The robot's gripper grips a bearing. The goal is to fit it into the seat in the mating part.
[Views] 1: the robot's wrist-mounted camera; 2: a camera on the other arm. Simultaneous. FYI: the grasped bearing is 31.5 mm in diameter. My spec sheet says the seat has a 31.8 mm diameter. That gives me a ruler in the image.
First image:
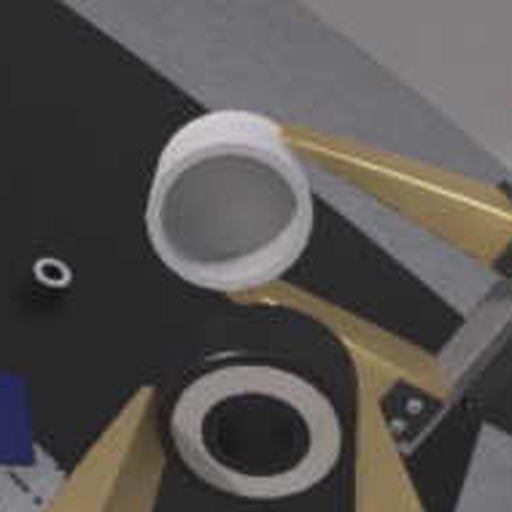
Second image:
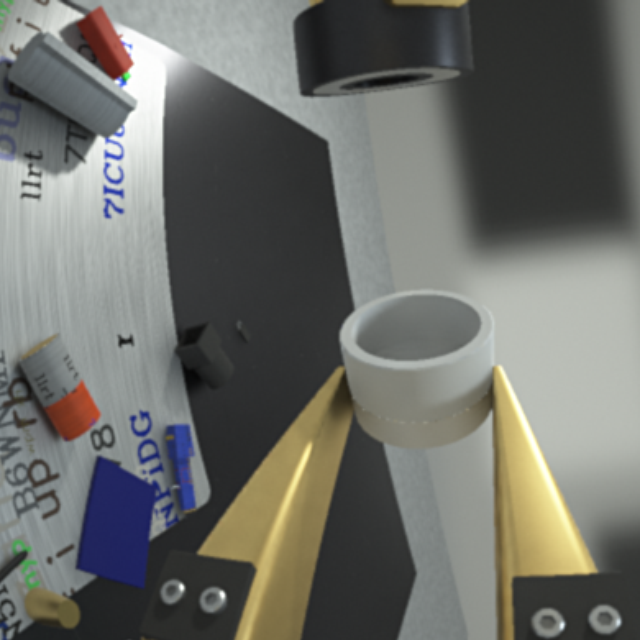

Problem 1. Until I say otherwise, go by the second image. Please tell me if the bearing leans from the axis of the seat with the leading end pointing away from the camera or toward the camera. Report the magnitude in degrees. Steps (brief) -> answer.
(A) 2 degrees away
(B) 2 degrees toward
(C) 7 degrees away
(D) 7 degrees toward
If it were straight, the bearing would be seen about 90° from end-on
It's seen about 97° from end-on
Its back end leans 97 - 90 = 7° away from the camera, so its leading end points toward the camera
So: D
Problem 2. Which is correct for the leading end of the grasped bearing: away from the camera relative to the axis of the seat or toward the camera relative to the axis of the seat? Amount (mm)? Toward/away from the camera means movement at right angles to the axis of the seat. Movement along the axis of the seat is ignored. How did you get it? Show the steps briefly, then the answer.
The second image: leading end at [386, 81], seat at [416, 323]
The first image: leading end at [265, 383], seat at [229, 219]
Let g be the gap along the axis, d the offset away from the second image's camera, and s the offset to the right in the second image
s ≈ -2.6 mm
In the second image it looks 45.5 mm out along the axis: 0.86 g + 0.5 d + 0.01 s = 45.5
In the first image it looks 6.3 mm across the axis (right is positive): -0.95 d + 0.32 s = 6.3
Solving: g = 57.3 mm, d = -7.5 mm
So: 7.5 mm toward
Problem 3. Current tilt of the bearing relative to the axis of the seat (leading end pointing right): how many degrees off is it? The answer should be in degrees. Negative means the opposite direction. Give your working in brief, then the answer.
Leading end at [386, 81]
10 mm back along its center line: [381, 31]
If it were straight, that would be at [384, 30]
The difference has a component of 2.7 px left
At about 5.6 px/mm, that's 2.7 / 5.6 = 0.5 mm
Its back end leans asin(0.5 / 10) = 3° that way, so its leading end points right
So: 3
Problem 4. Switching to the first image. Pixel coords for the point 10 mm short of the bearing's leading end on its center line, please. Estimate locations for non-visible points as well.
[258, 420]
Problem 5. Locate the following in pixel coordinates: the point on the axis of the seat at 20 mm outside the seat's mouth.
[229, 258]
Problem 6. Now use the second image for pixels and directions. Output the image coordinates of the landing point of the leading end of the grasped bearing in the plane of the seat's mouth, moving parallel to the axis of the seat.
[407, 341]
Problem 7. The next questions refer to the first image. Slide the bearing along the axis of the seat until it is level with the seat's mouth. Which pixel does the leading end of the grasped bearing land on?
[256, 238]
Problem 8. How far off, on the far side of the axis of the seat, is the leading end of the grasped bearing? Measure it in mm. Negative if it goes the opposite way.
5.1
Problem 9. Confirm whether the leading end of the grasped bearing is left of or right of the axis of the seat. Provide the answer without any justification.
Right
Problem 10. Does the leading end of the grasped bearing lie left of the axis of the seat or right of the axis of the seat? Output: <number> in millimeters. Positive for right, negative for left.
6.1
